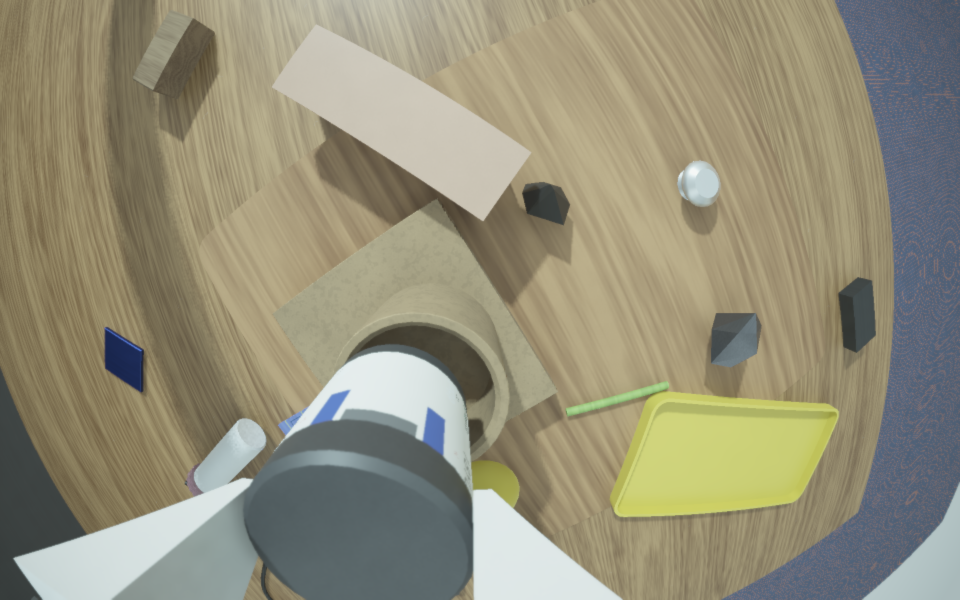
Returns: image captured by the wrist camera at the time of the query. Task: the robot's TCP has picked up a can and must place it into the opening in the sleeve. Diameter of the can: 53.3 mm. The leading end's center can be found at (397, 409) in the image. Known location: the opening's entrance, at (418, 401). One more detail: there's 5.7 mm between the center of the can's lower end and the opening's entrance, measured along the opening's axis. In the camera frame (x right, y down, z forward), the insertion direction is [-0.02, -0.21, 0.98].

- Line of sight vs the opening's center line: 27°

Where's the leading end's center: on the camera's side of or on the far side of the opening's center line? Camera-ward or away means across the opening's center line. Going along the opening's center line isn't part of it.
Far side

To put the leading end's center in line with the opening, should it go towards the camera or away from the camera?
Towards

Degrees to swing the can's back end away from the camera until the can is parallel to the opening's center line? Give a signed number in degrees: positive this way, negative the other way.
3

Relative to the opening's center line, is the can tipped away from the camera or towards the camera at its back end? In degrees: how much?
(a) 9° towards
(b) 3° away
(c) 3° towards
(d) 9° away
c
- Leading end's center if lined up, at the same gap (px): (416, 407)
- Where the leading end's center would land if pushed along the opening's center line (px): (399, 402)
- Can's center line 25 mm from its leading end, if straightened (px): (384, 443)
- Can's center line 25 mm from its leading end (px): (387, 441)

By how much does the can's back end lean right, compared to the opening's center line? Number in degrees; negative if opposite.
1

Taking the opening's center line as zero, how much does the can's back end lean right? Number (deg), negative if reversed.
1
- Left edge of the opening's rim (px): (345, 376)
